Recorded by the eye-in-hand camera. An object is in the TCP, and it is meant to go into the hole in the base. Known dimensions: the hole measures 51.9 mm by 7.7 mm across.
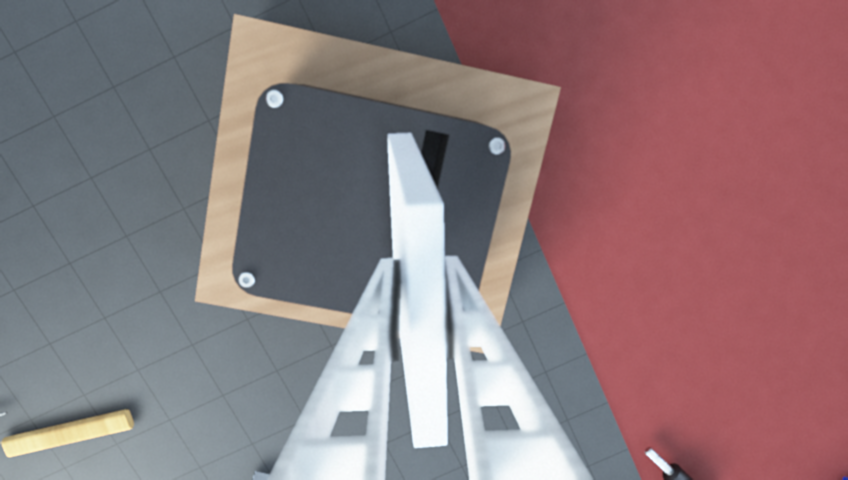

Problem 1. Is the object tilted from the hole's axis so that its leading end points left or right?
Left
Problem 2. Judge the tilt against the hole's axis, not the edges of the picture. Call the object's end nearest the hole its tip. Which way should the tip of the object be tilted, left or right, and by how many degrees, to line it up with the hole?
Right, 2.7 degrees
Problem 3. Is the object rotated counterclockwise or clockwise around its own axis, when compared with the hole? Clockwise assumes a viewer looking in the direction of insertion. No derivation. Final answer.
Counterclockwise
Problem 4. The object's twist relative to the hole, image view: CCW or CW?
CCW
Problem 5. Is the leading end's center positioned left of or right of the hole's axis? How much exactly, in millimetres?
Left, 6.0 mm
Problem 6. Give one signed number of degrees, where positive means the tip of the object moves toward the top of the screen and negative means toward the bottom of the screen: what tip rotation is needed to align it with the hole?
-5.6
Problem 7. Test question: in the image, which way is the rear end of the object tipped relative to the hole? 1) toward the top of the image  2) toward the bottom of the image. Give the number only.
2
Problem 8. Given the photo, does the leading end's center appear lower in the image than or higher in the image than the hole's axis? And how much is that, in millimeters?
Higher, 0.7 mm
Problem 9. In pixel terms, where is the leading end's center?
[402, 217]
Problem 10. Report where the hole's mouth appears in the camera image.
[420, 211]
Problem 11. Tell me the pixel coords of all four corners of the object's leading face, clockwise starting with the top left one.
[387, 134], [410, 133], [416, 293], [395, 295]
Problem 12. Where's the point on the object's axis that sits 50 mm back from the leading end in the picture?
[416, 281]
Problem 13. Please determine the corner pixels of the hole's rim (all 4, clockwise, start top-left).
[425, 129], [449, 134], [415, 288], [393, 284]
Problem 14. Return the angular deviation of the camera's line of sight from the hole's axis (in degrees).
11.2 degrees
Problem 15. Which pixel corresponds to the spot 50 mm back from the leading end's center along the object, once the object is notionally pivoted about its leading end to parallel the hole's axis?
[406, 261]
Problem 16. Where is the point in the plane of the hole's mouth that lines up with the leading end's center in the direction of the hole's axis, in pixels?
[402, 209]
